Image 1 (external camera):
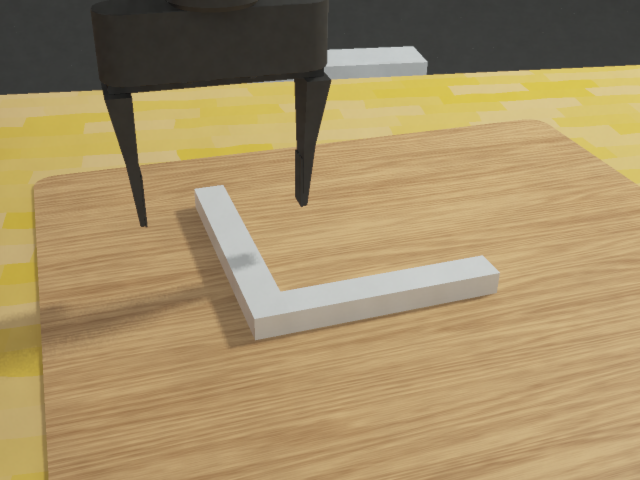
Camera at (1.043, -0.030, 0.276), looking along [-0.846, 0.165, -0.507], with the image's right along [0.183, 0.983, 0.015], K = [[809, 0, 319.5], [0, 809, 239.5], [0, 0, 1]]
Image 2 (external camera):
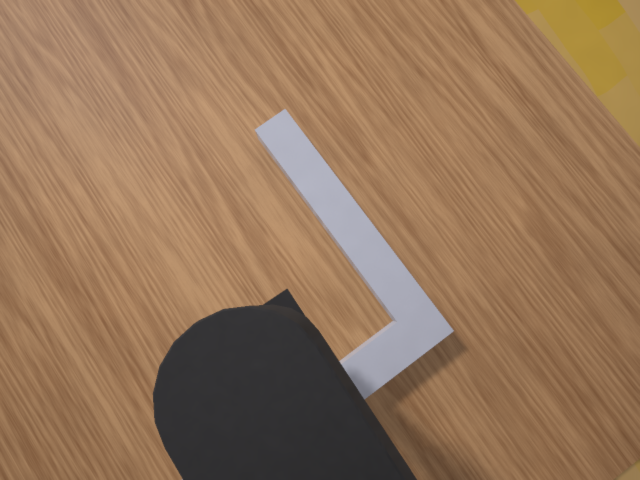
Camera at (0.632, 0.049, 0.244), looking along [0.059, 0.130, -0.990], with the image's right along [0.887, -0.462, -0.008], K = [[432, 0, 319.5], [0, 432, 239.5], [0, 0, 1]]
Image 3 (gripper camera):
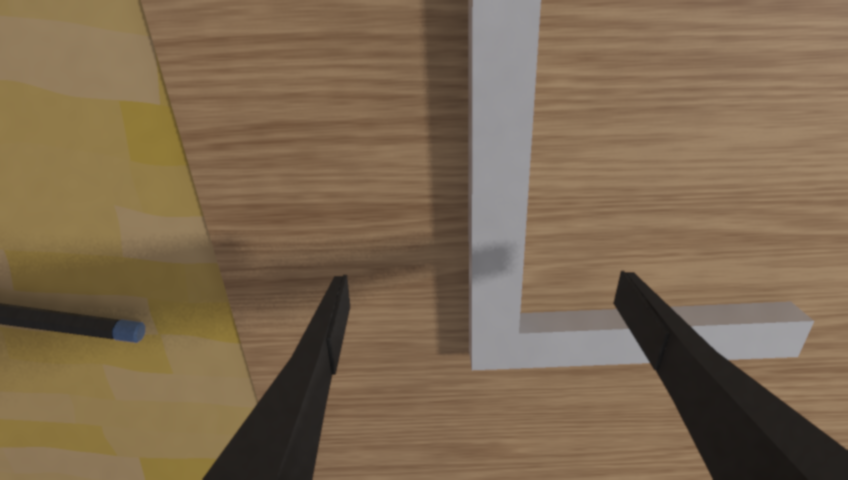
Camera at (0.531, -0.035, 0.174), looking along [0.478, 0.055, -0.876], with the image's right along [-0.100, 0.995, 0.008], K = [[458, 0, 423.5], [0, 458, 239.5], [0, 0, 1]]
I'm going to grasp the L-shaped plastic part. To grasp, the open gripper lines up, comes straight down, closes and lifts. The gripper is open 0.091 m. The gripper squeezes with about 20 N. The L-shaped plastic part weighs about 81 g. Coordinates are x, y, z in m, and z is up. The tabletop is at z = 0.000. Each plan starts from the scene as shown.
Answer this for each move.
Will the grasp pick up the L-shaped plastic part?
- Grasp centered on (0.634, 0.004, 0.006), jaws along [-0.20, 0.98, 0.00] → Yes.
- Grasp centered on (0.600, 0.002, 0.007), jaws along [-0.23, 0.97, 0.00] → Yes.
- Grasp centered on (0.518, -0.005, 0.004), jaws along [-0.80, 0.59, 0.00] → No.
